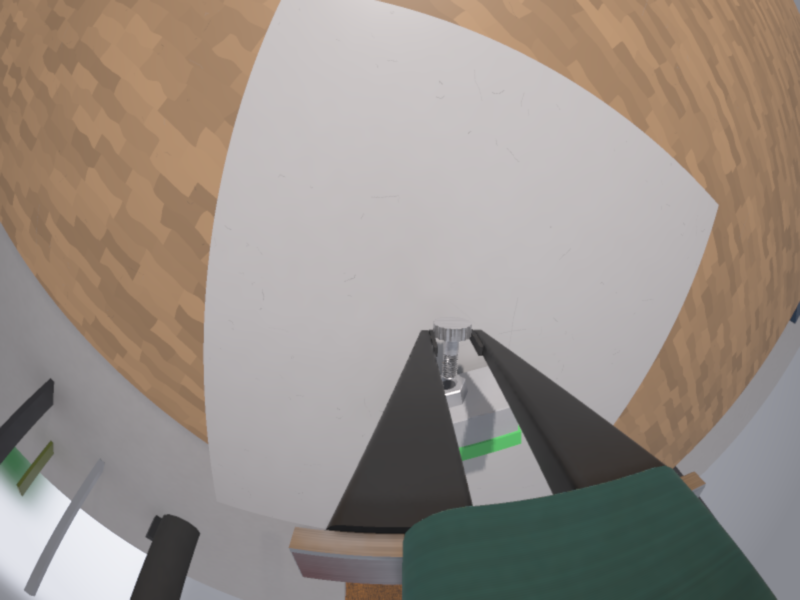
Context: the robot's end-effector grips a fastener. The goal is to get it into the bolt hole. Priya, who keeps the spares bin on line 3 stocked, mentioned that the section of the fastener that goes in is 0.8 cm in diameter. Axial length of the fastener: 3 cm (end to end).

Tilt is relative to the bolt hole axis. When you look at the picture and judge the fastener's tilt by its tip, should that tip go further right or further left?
The tip should go further right.

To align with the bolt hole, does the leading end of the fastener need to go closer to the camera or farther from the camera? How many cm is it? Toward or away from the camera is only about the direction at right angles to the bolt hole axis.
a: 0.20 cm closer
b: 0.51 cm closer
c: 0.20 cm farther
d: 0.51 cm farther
d

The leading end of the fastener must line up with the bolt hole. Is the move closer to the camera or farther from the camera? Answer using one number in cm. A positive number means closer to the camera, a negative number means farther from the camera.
-0.51

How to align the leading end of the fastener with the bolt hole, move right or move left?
left

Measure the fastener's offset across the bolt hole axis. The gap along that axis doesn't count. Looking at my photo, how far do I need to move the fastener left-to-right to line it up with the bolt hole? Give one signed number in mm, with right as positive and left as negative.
-2.0 mm

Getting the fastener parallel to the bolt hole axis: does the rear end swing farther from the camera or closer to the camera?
closer

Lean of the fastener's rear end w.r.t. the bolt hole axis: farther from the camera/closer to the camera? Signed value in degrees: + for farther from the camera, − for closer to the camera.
9
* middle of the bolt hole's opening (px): (447, 383)
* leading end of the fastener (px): (449, 376)
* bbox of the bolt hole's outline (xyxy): [439, 378, 455, 388]
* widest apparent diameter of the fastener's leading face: 15 px
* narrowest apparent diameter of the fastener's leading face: 7 px
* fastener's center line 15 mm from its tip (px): (451, 349)
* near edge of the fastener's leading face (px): (450, 379)
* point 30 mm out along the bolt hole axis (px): (437, 337)
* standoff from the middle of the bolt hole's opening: 0.84 cm
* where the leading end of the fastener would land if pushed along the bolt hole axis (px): (451, 388)
